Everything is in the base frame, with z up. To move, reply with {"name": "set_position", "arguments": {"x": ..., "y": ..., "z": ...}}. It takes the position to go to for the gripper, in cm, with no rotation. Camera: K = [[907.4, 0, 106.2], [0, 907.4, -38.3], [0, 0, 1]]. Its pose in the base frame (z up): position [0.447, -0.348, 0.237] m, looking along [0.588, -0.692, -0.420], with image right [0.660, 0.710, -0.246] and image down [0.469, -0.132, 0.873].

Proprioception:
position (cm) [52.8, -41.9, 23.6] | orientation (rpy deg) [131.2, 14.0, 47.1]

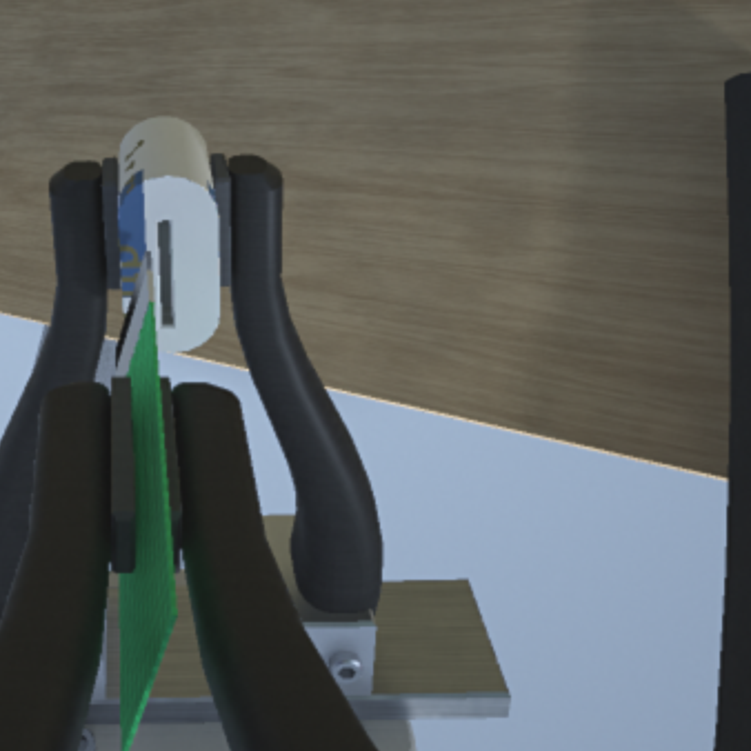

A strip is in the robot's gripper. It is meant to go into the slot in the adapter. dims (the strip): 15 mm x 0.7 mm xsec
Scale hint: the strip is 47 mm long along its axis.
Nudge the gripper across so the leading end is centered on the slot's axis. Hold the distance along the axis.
{"name": "set_position", "arguments": {"x": 53.0, "y": -41.5, "z": 23.4}}
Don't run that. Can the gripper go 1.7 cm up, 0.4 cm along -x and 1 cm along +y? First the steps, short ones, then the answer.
Now at [52.8, -41.9, 23.6]
Move by [-0.4, 1.0, 1.7]
x: 52.8 - 0.4 = 52.4
y: -41.9 + 1.0 = -40.9
z: 23.6 + 1.7 = 25.3
=> {"name": "set_position", "arguments": {"x": 52.4, "y": -40.9, "z": 25.3}}
